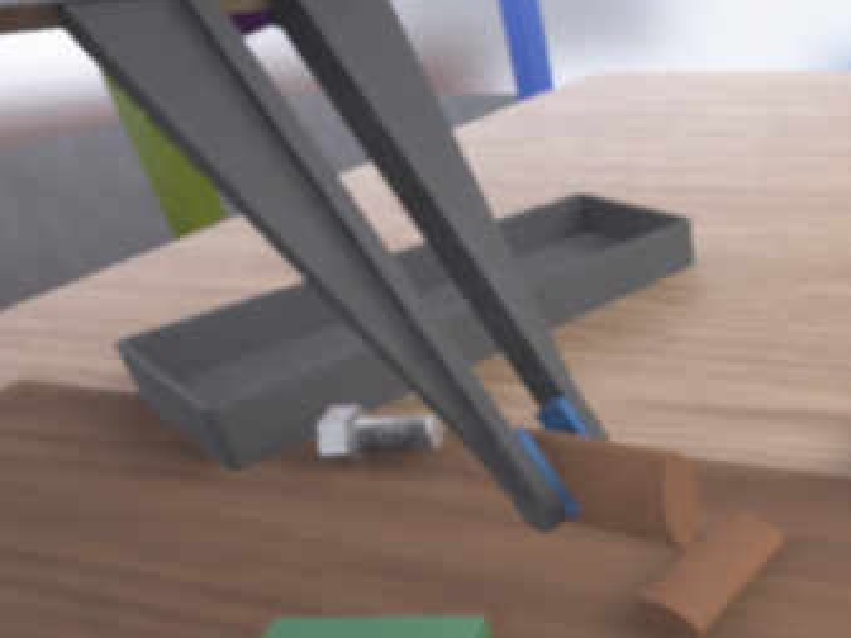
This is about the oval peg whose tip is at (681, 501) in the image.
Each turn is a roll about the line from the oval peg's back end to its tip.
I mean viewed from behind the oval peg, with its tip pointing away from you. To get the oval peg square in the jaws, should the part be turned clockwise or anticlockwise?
Clockwise
